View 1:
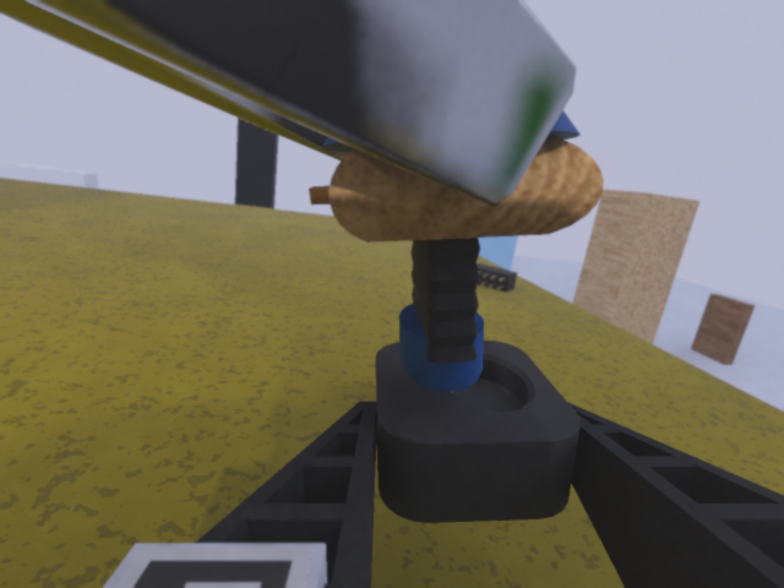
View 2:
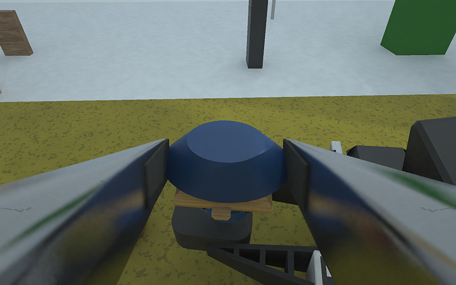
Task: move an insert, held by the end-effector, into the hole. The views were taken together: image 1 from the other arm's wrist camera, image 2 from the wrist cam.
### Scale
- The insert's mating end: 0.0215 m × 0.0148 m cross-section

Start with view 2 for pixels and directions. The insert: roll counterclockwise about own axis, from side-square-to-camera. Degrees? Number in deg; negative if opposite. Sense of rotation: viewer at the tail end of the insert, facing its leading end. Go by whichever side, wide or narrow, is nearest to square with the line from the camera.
-6
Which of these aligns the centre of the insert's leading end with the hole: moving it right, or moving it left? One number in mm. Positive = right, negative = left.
-5.9
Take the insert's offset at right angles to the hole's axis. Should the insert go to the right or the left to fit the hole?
It should go to the left.
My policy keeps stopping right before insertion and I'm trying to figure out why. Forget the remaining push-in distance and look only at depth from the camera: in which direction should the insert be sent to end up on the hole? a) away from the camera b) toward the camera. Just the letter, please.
a
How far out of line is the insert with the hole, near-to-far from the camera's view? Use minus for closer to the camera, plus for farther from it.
-12.3 mm
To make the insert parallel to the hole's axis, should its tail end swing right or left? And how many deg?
0 deg
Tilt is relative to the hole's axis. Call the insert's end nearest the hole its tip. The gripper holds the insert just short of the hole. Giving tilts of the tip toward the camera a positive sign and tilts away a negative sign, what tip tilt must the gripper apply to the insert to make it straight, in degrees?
+2°
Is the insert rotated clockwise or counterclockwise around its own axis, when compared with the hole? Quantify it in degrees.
counterclockwise, 1 deg
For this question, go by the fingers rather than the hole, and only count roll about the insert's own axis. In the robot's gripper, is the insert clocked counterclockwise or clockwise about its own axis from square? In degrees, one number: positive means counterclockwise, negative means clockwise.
-5
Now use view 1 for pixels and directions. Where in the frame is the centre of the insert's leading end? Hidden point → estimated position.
x=440, y=363
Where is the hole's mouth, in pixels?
x=486, y=378
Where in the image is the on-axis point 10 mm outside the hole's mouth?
x=489, y=334
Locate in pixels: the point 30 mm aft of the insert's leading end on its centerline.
x=440, y=198
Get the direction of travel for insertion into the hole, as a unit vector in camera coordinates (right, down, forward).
[0.00, 0.96, 0.29]
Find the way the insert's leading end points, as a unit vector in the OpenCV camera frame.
[0.03, 0.96, 0.29]
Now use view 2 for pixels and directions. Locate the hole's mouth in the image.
x=214, y=197
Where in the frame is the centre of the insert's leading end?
x=226, y=209
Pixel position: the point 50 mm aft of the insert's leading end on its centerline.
x=225, y=140
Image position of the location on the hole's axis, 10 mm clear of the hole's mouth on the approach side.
x=214, y=187
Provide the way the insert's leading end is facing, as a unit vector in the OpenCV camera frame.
[0.01, 0.68, 0.73]
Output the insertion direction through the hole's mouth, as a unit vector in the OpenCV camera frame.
[0.00, 0.71, 0.71]
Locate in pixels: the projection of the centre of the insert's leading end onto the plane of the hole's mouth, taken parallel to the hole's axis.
x=226, y=217
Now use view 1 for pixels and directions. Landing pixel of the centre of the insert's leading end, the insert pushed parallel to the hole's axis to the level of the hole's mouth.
x=438, y=398
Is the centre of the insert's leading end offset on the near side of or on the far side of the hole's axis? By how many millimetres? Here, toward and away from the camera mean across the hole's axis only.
near side, 10.2 mm
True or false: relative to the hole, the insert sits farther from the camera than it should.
False
